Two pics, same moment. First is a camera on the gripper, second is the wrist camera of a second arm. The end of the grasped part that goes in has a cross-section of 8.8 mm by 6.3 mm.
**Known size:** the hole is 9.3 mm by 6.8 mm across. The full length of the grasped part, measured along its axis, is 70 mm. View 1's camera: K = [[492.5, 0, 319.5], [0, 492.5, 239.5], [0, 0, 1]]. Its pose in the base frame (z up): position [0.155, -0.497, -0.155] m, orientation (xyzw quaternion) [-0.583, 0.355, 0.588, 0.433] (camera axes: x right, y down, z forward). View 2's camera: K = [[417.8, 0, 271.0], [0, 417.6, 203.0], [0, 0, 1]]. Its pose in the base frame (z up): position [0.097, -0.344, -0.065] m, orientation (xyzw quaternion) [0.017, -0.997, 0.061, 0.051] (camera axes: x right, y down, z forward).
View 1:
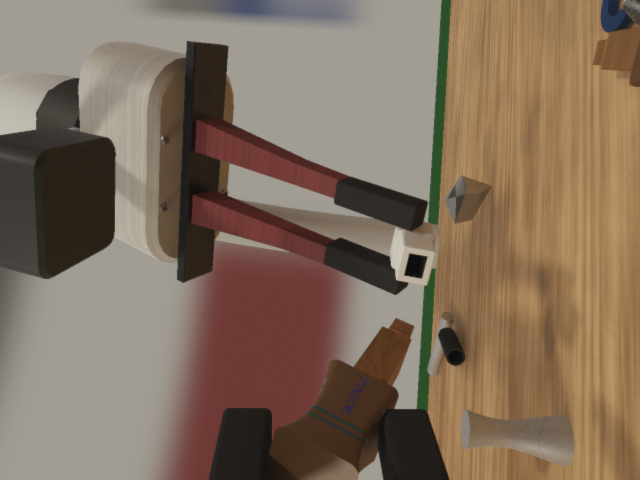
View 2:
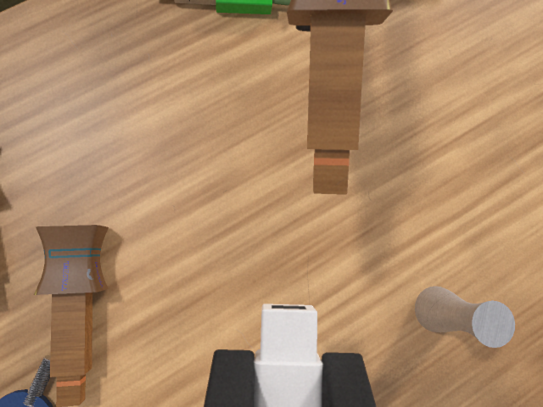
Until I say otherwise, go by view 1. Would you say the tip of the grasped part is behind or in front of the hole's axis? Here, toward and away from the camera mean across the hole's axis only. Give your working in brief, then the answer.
View 1: leading end at (401, 332), hole at (415, 266)
View 2: leading end at (329, 192), hole at (288, 307)
Let g be the gap along the axis, d the offset away from view 1's camera, and s the offset to the right in view 1
s ≈ -7.5 mm
In view 1 it looks 20.1 mm out along the axis: 0.42 g + 0.9 d + 0.04 s = 20.1
In view 2 it looks 30.3 mm out along the axis: 0.99 g + 0.05 d + 0.12 s = 30.3
Solving: g = 31.1 mm, d = 8.2 mm
So: behind
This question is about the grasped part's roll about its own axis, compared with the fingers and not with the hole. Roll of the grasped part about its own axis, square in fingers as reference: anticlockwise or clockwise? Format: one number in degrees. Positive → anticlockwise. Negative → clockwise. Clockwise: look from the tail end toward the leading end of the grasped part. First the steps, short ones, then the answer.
Across its leading end, its midline runs from (392, 328) to (410, 336)
Square in the fingers, that would run from (392, 330) to (410, 334)
So it's rolled about 13° clockwise
So: -13
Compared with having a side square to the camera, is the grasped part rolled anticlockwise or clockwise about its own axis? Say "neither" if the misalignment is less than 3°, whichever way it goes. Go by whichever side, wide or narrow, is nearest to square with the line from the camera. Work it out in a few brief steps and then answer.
Across its leading end, its midline runs from (392, 328) to (410, 336)
Square to the camera, that would run from (393, 327) to (409, 338)
So it's rolled about 10° anticlockwise
So: anticlockwise
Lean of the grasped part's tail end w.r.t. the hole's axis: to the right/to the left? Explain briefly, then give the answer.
Leading end at (401, 332)
50 mm back along its center line: (342, 428)
If it were straight, that would be at (411, 454)
The difference has a component of 66.2 px to the left
At about 4.41 px/mm, that's 66.2 / 4.41 = 15.0 mm
Its tail end leans asin(15.0 / 50) = 17° that way, so its leading end points to the right
So: left
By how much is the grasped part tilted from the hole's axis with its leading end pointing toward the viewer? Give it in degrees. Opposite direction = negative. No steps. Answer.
-7
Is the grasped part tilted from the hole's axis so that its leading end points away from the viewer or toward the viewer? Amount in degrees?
away, 7°
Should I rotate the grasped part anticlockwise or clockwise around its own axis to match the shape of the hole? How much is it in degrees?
anticlockwise, 5°
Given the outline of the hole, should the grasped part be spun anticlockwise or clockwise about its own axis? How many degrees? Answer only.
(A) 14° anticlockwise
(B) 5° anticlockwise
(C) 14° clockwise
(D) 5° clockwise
B
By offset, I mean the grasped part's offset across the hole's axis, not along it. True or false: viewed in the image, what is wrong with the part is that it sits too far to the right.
False
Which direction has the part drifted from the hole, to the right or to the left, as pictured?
It has drifted to the left.
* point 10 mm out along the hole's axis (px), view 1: (417, 278)
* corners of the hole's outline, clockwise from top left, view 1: (409, 253), (427, 256), (422, 278), (403, 275)
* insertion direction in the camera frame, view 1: [0.11, -0.37, 0.92]
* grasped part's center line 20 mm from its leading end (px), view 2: (332, 115)
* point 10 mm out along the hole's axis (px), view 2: (289, 269)
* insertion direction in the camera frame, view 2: [-0.03, 0.99, -0.11]
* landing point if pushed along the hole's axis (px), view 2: (328, 310)
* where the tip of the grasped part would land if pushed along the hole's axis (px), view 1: (397, 287)
